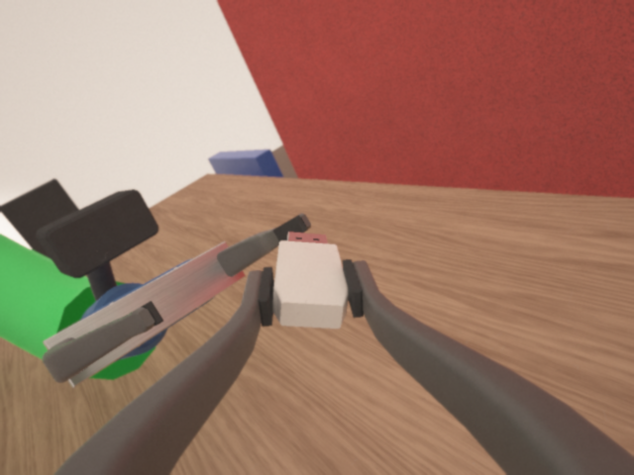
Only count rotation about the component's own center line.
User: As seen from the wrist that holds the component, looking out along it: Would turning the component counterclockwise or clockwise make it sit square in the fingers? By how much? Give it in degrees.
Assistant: counterclockwise, 10°

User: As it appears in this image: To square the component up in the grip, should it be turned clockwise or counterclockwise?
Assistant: counterclockwise

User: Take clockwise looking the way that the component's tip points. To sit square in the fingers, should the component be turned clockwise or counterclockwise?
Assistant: counterclockwise

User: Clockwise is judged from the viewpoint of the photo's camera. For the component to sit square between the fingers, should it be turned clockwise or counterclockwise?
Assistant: counterclockwise
